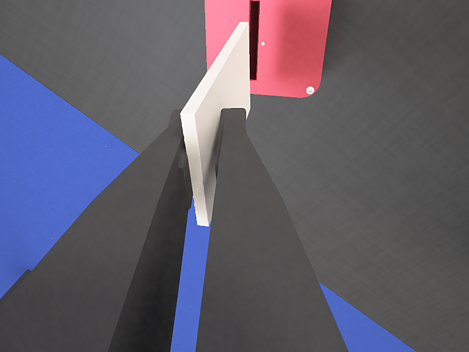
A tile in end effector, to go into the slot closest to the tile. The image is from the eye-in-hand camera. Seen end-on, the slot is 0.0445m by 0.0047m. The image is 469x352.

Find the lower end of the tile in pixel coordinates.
x=245, y=68
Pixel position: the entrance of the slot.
x=253, y=43
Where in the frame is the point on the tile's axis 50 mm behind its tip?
x=223, y=117
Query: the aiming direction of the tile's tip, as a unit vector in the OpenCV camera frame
[0.20, -0.61, 0.76]
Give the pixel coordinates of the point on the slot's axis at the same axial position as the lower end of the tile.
x=239, y=62
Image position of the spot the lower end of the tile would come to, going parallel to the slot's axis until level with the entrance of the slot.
x=258, y=47
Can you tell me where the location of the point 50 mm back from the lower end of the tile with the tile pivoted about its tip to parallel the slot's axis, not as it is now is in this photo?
x=221, y=105
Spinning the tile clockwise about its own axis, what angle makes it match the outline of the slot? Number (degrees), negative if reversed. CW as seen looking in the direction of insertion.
2
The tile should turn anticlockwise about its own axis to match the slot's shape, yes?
No
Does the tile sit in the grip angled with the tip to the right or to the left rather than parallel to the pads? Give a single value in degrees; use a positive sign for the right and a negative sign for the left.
10
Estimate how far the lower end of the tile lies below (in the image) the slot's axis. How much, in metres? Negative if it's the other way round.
0.0026
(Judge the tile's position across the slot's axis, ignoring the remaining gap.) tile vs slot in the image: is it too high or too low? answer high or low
low
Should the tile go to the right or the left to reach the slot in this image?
The left
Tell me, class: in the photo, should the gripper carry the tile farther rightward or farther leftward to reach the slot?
It should carry it farther leftward.
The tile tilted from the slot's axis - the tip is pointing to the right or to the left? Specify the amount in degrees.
Left, 1°
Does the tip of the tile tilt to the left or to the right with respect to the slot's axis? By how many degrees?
Left, 1°
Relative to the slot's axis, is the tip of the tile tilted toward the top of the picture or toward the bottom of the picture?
Up
